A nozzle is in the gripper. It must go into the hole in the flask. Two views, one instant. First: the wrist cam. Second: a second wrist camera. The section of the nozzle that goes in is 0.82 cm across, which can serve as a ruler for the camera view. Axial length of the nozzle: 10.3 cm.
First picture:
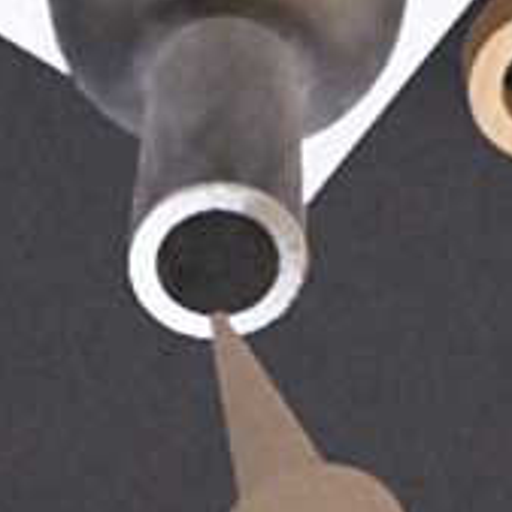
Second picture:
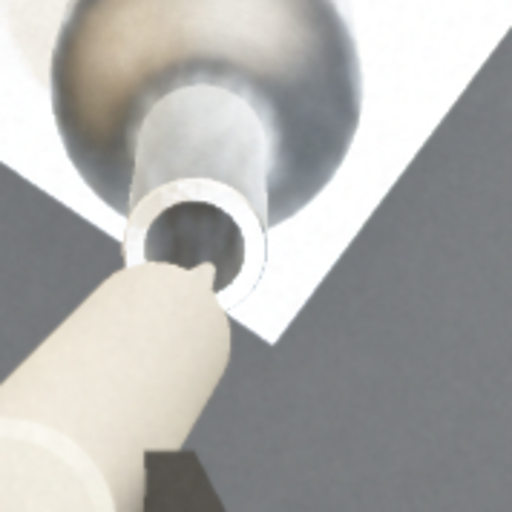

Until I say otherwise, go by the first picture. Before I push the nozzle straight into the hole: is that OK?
No. Tilt the nozzle's rear end 10.5° left and 6.5° farther from the camera, pivoting on its tip. Shift the nozzle 2 mm closer to the camera. Then push it straight in.
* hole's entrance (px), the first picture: (217, 263)
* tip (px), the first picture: (218, 320)
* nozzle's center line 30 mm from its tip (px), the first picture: (286, 492)
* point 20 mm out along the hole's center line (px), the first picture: (212, 388)
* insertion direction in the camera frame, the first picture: [-0.12, -0.36, 0.93]
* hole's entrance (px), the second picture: (194, 249)
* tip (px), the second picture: (207, 270)
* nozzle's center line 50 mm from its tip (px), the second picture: (136, 363)
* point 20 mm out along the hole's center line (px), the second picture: (190, 316)
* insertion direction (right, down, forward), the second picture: [0.07, -0.17, 0.98]
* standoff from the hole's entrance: 7 mm
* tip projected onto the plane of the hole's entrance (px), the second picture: (208, 247)
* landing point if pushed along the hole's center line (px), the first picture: (220, 278)
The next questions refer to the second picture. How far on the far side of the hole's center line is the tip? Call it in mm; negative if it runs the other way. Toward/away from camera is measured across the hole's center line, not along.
0
